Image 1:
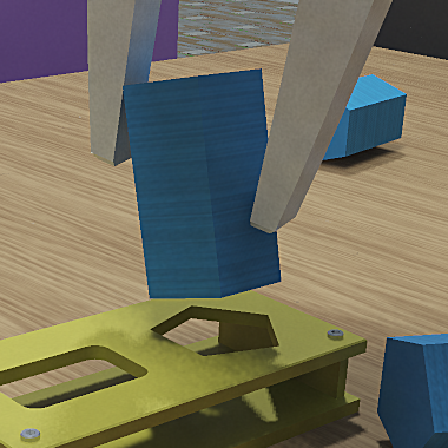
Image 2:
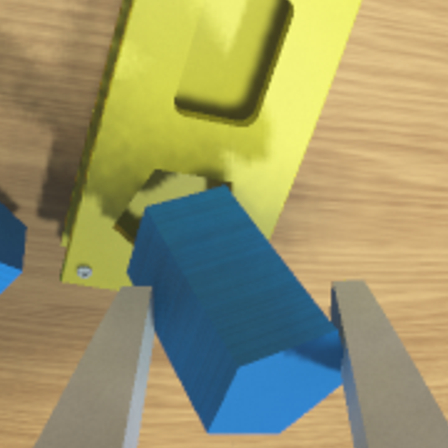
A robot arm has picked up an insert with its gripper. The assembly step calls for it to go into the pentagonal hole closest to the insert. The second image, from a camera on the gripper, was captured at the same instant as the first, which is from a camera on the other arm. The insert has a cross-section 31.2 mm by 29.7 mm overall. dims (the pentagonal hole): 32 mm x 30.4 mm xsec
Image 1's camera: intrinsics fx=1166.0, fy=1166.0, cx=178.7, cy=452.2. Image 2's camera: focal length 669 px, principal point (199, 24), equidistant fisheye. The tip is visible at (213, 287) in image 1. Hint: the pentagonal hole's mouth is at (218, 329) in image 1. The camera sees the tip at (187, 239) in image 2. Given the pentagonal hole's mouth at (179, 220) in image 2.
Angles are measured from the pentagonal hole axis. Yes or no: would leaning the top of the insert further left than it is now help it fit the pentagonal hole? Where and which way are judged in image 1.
no

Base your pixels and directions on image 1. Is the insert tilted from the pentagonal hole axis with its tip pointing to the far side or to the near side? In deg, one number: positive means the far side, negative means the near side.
-11

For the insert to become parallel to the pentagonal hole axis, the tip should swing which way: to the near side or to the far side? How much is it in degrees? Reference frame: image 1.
11 degrees to the far side

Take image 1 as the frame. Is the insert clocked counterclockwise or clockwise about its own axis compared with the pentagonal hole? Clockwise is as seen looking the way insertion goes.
counterclockwise

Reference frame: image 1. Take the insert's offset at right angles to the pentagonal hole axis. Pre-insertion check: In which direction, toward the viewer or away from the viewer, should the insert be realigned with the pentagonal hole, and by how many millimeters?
Away from the viewer, 2.1 mm
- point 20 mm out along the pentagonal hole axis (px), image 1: (222, 251)
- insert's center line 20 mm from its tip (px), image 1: (203, 202)
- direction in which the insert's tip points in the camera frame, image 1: [0.12, 0.95, 0.29]
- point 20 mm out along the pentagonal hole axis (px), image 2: (191, 270)
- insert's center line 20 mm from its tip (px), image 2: (223, 295)
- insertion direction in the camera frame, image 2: [-0.16, -0.31, 0.94]
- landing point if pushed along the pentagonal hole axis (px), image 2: (181, 211)
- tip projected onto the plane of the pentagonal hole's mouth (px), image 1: (210, 332)
